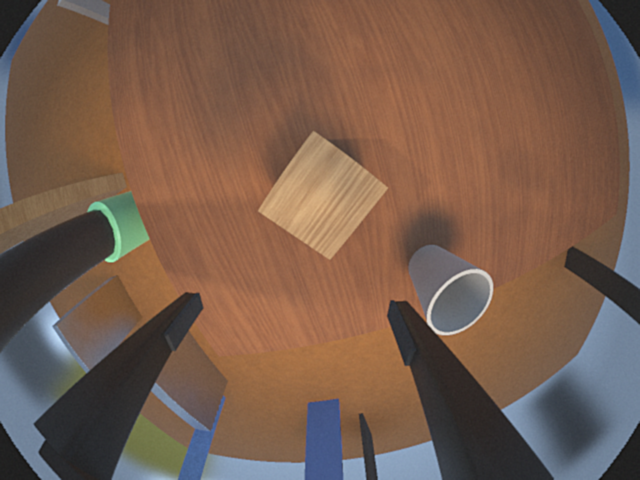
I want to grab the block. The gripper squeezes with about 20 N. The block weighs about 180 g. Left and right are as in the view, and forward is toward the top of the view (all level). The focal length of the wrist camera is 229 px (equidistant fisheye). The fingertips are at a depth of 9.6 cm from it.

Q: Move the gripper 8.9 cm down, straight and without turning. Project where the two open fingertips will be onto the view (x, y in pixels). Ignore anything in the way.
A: (251, 236) and (358, 239)

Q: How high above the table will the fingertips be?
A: 5.5 cm

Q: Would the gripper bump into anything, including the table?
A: No.

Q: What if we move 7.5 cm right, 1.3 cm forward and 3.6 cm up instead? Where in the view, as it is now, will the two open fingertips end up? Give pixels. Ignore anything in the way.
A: (388, 344) and (558, 310)

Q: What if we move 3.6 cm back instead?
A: (219, 351) and (376, 359)

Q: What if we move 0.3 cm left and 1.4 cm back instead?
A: (203, 321) and (376, 330)

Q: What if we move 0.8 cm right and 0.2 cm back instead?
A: (217, 304) and (403, 310)

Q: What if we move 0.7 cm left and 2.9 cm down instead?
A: (212, 271) and (362, 276)

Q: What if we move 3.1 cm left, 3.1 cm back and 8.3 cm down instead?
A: (220, 272) and (319, 277)

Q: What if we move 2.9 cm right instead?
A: (260, 304) and (444, 303)

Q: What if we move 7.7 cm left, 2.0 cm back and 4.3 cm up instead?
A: (78, 352) and (199, 404)
